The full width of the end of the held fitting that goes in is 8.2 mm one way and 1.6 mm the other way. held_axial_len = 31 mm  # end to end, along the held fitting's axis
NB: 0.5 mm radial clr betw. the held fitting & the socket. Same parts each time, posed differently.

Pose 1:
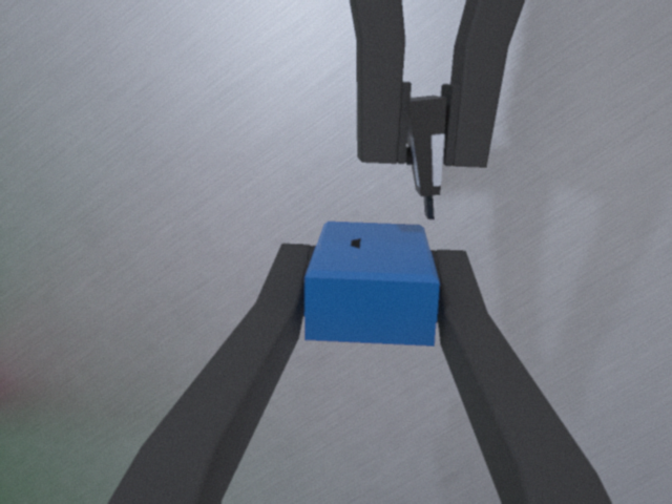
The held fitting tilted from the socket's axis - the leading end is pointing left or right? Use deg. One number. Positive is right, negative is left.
7
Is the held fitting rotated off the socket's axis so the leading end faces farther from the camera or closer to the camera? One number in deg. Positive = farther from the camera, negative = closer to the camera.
0
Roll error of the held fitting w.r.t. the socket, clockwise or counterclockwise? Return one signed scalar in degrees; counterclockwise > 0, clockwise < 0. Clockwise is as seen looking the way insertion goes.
5
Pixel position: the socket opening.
(355, 243)
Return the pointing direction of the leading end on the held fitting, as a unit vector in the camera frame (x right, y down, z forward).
[0.10, 0.96, 0.27]

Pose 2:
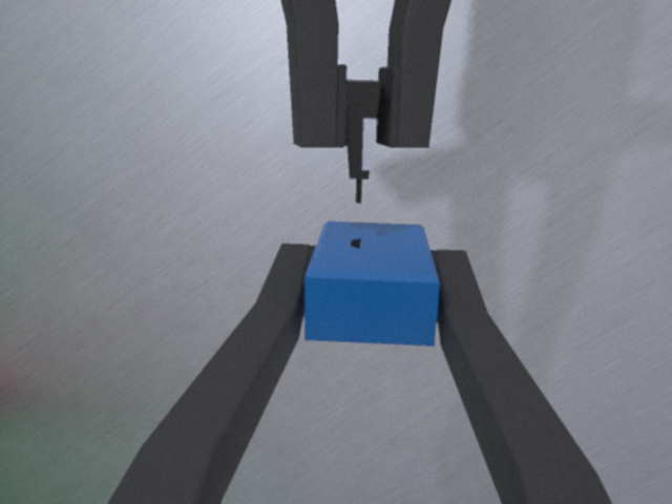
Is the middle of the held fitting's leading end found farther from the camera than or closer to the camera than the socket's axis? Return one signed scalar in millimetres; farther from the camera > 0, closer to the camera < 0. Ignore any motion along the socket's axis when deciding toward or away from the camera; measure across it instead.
0.0
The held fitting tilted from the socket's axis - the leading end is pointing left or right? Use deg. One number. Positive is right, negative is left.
0
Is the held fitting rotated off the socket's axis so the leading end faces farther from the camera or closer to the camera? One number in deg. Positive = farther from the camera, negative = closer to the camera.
0
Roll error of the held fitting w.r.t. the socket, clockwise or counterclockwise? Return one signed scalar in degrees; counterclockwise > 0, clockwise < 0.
0
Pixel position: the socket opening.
(355, 243)
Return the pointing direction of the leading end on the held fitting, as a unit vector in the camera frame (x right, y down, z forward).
[-0.02, 0.96, 0.29]

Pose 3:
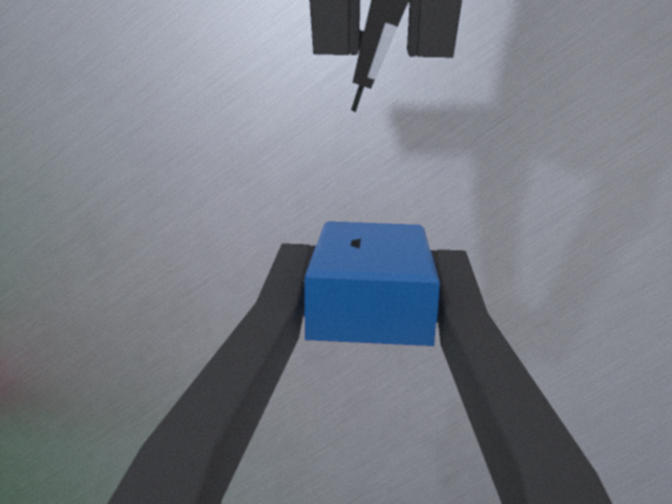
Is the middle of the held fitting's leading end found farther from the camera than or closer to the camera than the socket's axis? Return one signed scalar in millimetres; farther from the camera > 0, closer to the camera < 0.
0.9
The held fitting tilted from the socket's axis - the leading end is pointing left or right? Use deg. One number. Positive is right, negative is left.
-17
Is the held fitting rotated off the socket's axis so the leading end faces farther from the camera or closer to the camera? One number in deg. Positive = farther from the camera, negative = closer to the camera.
2
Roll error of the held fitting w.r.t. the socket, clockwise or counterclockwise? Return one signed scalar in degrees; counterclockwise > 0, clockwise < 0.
1
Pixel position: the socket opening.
(355, 243)
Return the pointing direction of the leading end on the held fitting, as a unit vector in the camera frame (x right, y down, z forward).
[-0.31, 0.90, 0.31]

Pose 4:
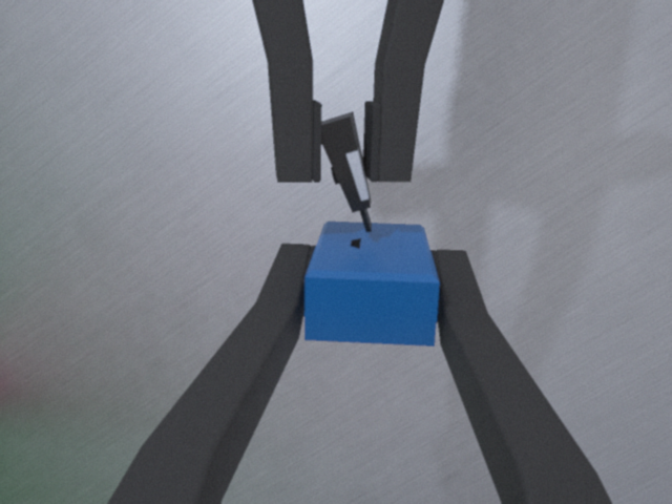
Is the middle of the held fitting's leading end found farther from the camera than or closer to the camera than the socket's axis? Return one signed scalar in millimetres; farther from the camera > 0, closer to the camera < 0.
1.4
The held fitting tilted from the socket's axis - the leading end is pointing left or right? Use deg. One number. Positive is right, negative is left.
19
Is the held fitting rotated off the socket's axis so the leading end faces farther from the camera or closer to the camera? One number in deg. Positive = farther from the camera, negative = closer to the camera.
-1
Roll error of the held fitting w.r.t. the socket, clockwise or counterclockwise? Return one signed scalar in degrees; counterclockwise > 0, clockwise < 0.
0
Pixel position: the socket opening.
(355, 243)
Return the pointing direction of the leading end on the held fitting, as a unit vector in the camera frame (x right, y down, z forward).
[0.30, 0.92, 0.25]

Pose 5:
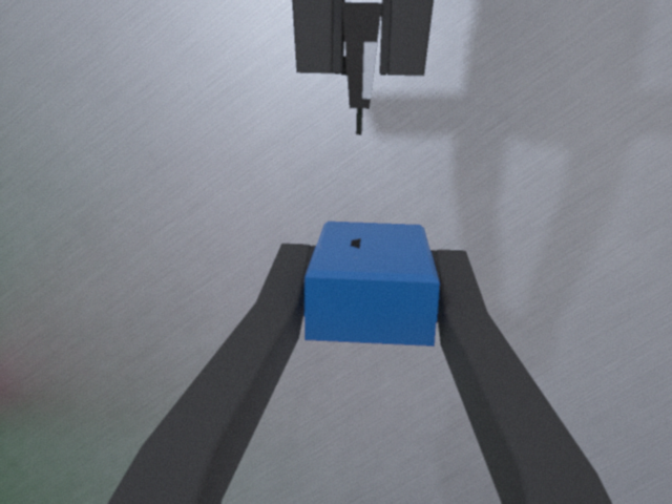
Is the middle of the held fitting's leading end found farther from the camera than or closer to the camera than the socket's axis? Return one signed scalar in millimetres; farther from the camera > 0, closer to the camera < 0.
0.0
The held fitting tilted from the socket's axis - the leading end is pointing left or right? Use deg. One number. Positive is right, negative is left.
0
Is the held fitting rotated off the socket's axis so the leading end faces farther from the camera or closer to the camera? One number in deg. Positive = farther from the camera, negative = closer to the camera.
0
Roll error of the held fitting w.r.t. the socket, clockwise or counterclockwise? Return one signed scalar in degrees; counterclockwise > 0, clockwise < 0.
0
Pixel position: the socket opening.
(355, 243)
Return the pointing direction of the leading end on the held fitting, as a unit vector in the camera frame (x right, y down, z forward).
[-0.02, 0.96, 0.29]

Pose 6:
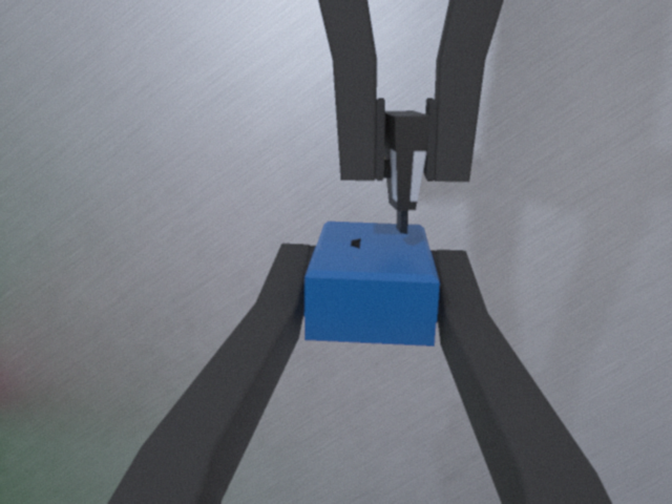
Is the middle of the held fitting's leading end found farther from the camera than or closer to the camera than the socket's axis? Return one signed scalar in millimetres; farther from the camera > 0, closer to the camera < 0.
-0.5
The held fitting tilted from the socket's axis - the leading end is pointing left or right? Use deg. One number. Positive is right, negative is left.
1
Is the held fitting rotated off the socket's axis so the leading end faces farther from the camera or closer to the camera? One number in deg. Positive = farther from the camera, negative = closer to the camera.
0
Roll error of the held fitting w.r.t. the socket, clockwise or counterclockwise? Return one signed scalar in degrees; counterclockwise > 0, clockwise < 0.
12
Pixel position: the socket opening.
(355, 243)
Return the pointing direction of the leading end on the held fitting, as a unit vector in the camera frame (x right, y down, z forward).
[0.00, 0.96, 0.29]

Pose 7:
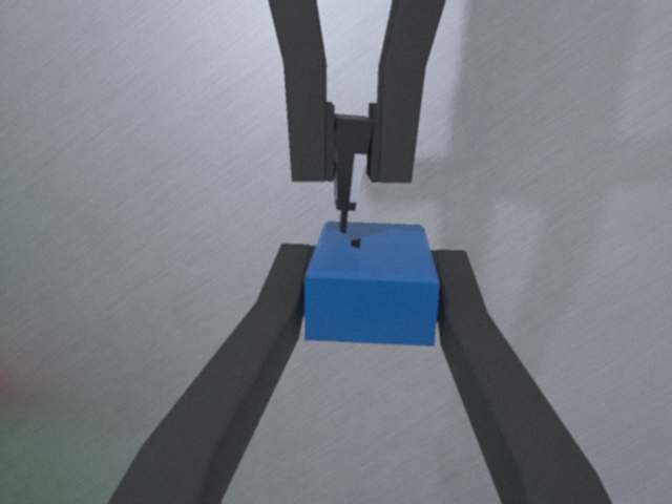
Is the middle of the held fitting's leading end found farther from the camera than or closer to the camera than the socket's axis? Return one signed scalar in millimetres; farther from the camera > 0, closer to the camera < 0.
3.8
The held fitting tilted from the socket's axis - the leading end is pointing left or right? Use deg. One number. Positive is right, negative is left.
-4
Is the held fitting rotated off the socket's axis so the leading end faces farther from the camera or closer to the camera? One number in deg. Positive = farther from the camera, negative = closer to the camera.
-1
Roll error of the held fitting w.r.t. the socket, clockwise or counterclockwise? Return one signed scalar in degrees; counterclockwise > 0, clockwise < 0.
7
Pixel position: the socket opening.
(355, 243)
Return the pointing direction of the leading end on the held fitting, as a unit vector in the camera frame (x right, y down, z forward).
[-0.09, 0.96, 0.27]
